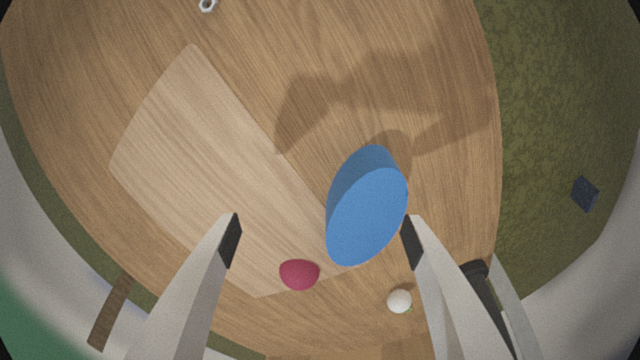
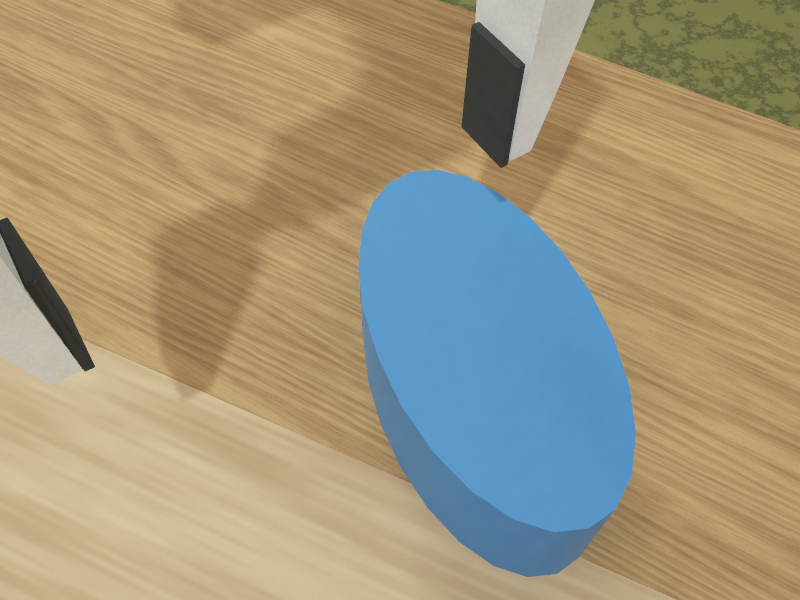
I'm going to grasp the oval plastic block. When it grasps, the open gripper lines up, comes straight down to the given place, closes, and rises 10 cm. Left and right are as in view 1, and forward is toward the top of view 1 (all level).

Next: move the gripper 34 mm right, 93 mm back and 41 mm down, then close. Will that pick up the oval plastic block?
No

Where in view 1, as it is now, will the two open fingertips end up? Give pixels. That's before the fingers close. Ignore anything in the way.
(302, 261) and (400, 258)
